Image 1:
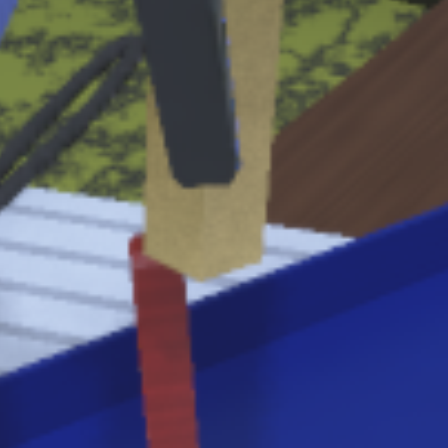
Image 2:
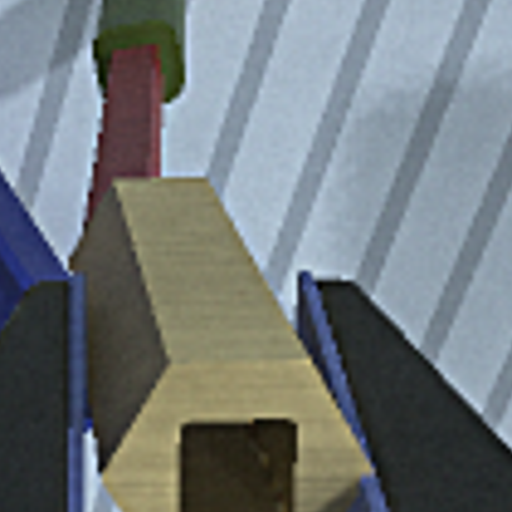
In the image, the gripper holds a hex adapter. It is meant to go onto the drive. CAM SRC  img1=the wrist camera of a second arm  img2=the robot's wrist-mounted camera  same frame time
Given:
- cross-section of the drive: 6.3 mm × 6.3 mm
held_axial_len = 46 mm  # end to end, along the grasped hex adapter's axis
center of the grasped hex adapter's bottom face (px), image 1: [205, 236]
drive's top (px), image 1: [154, 241]
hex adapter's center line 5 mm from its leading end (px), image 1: [207, 203]
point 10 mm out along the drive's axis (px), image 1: [148, 170]
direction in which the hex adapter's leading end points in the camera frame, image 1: [-0.10, 0.85, 0.52]
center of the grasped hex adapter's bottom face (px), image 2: [159, 256]
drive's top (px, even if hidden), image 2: [112, 311]
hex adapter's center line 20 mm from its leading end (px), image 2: [186, 331]
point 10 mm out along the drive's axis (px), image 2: [107, 360]
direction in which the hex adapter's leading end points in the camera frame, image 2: [-0.04, -0.31, 0.95]
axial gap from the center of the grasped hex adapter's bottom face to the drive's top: 3.5 mm
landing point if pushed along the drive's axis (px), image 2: [160, 241]
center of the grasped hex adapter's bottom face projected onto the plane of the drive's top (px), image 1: [207, 260]
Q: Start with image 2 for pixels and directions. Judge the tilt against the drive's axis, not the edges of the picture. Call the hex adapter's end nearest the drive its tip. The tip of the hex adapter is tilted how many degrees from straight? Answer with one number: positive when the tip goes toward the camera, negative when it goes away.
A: -7°
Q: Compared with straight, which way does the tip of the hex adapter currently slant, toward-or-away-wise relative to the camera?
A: Away from the camera
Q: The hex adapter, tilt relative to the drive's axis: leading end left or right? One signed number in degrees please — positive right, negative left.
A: -6
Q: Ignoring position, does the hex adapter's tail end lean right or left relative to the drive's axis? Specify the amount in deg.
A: 6° right
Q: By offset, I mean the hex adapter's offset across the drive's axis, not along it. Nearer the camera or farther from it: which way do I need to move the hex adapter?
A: Farther from it.
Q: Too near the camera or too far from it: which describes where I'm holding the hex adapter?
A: Too near the camera.
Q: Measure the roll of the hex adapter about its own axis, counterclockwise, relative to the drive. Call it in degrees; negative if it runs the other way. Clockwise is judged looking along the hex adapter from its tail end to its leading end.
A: -10
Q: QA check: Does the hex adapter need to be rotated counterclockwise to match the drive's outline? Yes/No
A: Yes
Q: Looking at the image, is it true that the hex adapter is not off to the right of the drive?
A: No
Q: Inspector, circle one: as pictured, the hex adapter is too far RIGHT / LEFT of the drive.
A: Right
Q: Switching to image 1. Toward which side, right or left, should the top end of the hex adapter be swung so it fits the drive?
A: left
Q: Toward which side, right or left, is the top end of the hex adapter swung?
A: right
